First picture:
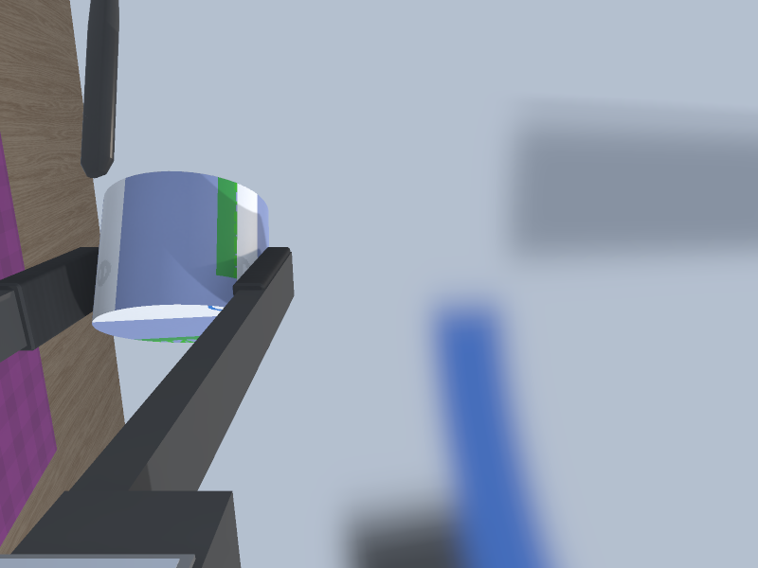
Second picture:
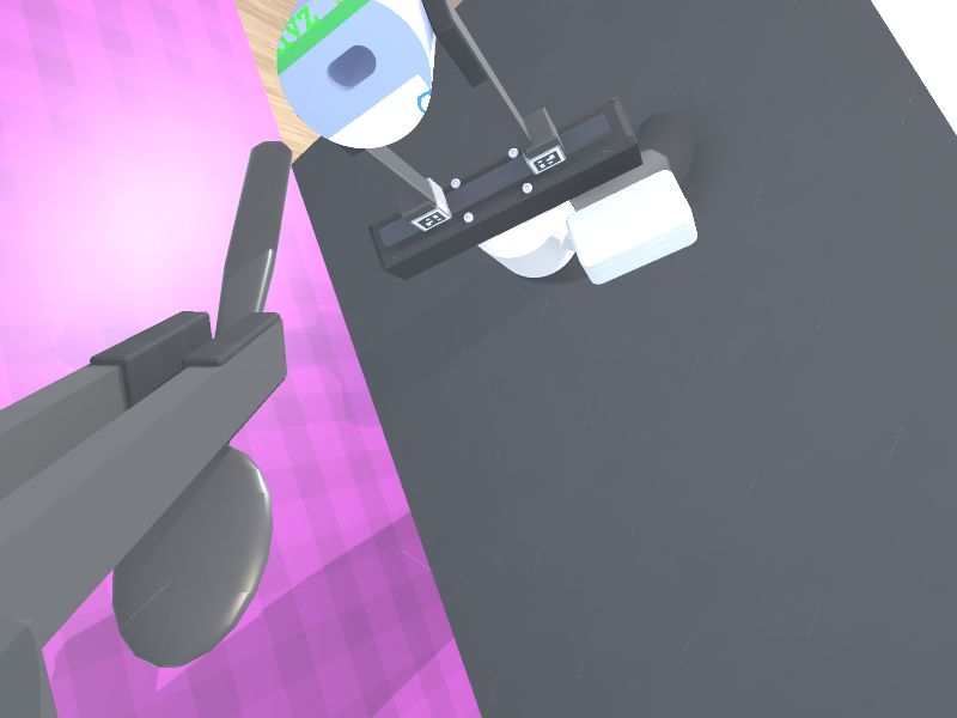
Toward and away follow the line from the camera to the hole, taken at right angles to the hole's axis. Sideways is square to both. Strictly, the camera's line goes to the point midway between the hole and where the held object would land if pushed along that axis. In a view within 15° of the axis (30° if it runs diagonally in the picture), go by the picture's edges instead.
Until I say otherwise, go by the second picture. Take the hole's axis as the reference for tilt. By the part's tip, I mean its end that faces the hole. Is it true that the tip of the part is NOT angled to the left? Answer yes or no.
no

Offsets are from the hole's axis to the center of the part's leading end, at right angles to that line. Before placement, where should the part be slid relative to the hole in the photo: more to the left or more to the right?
It should be slid more to the right.

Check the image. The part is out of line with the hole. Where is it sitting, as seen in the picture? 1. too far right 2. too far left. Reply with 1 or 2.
2

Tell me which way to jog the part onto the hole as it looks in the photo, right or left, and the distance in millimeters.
Right, 13.3 millimeters

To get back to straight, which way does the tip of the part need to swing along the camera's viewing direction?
Away from the camera

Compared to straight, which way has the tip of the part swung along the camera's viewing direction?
Toward the camera

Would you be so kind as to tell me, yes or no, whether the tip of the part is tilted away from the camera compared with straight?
No

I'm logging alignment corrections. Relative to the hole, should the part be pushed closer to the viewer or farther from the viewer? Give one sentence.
It should be pushed closer to the viewer.

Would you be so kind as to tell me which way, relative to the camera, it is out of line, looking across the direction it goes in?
Away from the camera

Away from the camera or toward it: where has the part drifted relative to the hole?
Away from it

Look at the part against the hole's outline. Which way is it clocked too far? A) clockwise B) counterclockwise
A

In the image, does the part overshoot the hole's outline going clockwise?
Yes.

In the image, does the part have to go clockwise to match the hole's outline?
No.
